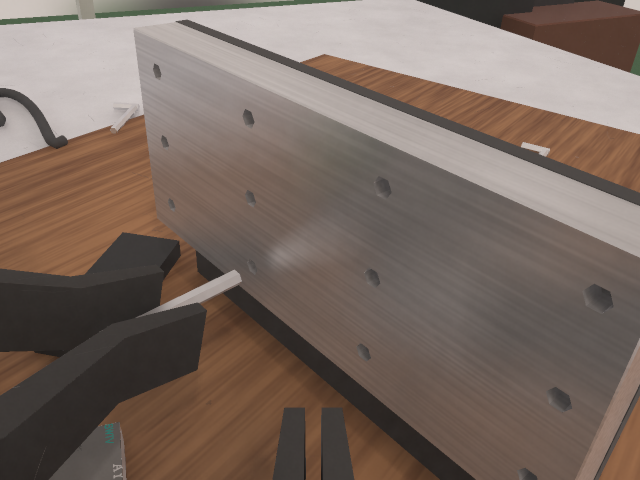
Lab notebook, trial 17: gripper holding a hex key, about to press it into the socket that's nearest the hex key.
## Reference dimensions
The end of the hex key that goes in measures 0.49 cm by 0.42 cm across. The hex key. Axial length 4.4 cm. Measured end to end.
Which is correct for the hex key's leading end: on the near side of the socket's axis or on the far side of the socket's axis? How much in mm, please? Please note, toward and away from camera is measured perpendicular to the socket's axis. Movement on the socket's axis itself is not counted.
Near side, 0.5 mm
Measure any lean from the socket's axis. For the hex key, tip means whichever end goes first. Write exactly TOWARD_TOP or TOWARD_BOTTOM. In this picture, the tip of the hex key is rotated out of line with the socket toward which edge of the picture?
TOWARD_TOP
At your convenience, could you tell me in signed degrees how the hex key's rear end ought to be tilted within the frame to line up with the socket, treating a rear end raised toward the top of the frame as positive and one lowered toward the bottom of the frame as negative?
+2°
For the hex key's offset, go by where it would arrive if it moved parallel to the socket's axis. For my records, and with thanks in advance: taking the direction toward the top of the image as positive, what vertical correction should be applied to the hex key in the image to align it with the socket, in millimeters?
+1.0 mm
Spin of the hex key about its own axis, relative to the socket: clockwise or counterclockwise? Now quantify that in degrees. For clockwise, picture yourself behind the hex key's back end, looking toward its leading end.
Unclear from this view: somewhere between 14° clockwise and 15° counterclockwise. I'd look again from closer, or from another side.
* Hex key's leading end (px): (237, 276)
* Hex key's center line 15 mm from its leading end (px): (194, 298)
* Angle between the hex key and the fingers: 15°
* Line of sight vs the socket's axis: 62°
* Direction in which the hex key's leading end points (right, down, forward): [0.74, -0.37, 0.56]
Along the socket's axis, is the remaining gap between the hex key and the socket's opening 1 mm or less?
No
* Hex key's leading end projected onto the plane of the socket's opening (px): (254, 269)
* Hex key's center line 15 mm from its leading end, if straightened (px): (194, 296)
